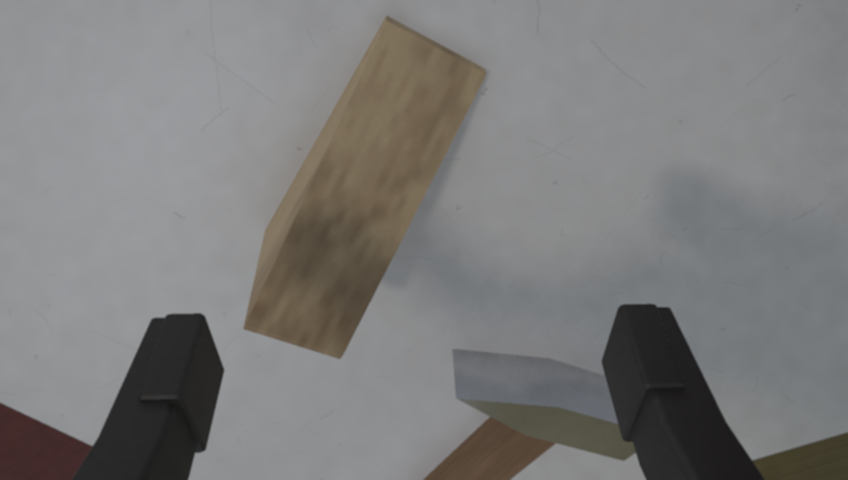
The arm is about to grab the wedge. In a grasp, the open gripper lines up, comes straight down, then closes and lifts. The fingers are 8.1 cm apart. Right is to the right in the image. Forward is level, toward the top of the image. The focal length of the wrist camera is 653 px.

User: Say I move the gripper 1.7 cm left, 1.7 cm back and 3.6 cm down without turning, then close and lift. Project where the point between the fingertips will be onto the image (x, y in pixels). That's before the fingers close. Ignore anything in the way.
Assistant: (348, 270)

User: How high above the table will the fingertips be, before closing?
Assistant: 3.7 cm

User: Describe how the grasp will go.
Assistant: The fingers miss it, and close on air.
